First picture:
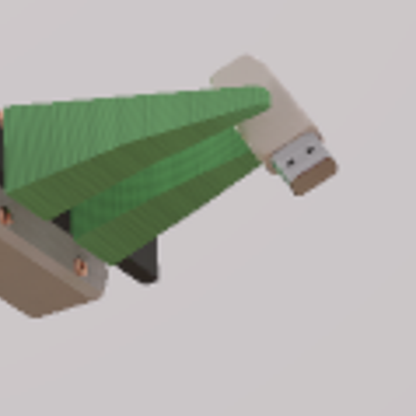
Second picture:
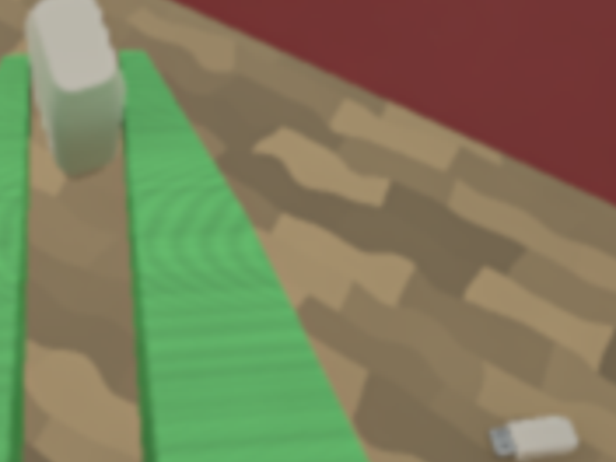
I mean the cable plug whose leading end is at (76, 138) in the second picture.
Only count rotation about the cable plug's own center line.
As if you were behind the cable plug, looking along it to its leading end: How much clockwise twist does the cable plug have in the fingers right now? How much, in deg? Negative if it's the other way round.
-16
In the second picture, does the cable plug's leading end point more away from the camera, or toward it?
away
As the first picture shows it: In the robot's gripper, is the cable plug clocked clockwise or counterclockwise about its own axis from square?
clockwise
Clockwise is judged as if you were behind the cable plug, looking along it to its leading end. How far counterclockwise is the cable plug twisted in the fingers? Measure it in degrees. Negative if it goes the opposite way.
16
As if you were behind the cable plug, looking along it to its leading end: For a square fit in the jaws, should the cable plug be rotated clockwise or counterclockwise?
clockwise
